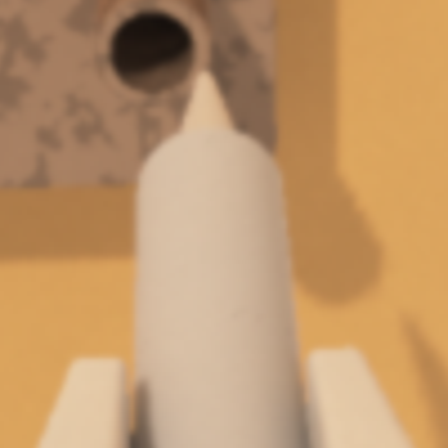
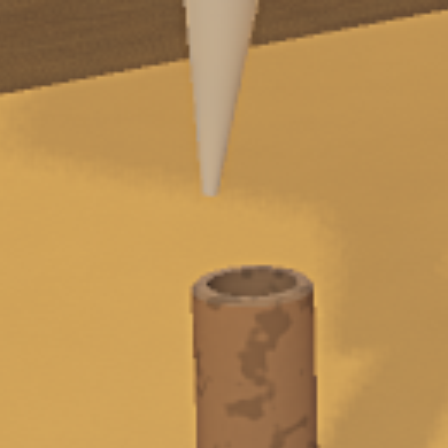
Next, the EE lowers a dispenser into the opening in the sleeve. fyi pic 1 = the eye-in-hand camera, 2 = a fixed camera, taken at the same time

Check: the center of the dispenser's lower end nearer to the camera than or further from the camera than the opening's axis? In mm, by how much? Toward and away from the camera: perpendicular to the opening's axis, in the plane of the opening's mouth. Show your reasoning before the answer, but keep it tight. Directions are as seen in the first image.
The first image: tip at (205, 79), opening at (152, 52)
The second image: tip at (210, 194), opening at (252, 282)
Let g be the gap along the axis, d the offset away from the first image's camera, and s the offset to the right in the first image
s ≈ 4.1 mm
In the first image it looks 2.0 mm out along the axis: 0.29 g + 0.96 d - 0.04 s = 2.0
In the second image it looks 7.0 mm out along the axis: 0.95 g + 0.25 d + 0.18 s = 7.0
Solving: g = 6.5 mm, d = 0.3 mm
Answer: further, 0.3 mm

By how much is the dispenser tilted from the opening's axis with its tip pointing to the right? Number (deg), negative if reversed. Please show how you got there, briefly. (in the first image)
Tip at (205, 79)
30 mm back along its center line: (213, 283)
If it were straight, that would be at (215, 222)
The difference has a component of 3.1 px to the left
At about 15.6 px/mm, that's 3.1 / 15.6 = 0.2 mm
Its rear end leans asin(0.2 / 30) = 0° that way
Answer: 0

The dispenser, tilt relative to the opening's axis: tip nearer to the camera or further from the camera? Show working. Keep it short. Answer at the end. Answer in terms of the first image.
If it were straight, the dispenser would be seen about 18° from end-on
It's seen about 26° from end-on
Its rear end leans 26 - 18 = 8° further from the camera, so its tip points nearer to the camera
Answer: nearer

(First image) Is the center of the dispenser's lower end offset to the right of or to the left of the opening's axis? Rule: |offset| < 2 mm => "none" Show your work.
Tip at (205, 79), opening at (152, 52)
Gap along the axis ≈ 6.5 mm
Pushed straight in, it lands at (203, 55)
Its miss has a component of 50.8 px to the right
Scale that way ≈ 12.3 px/mm
Offset = 50.8 / 12.3 = 4.1 mm
Answer: right

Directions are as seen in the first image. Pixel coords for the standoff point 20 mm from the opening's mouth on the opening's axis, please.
(151, 133)

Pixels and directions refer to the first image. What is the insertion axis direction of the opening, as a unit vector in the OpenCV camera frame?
[0.01, -0.26, 0.97]

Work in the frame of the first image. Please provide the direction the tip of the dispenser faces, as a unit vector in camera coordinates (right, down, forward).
[0.01, -0.40, 0.92]

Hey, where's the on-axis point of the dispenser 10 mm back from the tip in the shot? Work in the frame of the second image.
(217, 66)

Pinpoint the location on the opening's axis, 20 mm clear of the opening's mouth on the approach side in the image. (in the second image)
(244, 32)

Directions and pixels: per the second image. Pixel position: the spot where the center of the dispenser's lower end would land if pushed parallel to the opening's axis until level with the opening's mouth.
(212, 273)
